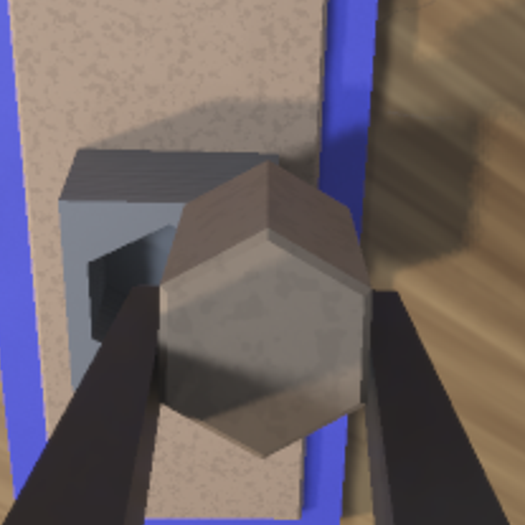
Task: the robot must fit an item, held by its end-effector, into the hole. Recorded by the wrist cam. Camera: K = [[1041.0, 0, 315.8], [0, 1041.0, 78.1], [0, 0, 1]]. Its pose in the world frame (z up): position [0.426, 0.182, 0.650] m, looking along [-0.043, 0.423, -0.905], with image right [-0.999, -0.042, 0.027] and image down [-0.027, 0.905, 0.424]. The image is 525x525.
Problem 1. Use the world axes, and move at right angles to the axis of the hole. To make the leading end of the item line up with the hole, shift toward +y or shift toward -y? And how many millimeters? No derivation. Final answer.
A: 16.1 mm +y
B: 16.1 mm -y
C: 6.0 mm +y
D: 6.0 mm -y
A
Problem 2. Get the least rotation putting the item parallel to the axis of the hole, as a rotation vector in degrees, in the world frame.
[-17, 0, 0]
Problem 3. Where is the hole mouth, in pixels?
(170, 303)
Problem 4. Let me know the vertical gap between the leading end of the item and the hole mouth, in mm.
5.5
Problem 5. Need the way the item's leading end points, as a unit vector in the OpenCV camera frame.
[-0.05, -0.14, 0.99]
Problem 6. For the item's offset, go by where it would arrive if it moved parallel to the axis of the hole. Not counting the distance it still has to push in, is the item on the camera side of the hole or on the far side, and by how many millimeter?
On the camera side, 17.4 mm.
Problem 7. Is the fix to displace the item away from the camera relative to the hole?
Yes
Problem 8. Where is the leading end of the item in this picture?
(265, 250)
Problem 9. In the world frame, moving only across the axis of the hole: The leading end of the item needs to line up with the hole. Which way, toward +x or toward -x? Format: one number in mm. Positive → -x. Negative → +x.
-17.6
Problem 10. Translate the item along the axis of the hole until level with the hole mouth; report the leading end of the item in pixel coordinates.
(266, 232)
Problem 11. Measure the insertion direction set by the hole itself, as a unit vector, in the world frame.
[0.00, 0.00, -1.00]
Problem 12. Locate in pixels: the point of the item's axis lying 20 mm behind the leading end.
(265, 288)
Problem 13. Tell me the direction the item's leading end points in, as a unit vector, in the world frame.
[0.01, 0.29, -0.96]
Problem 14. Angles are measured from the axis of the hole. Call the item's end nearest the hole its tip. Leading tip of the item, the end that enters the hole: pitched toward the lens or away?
Away
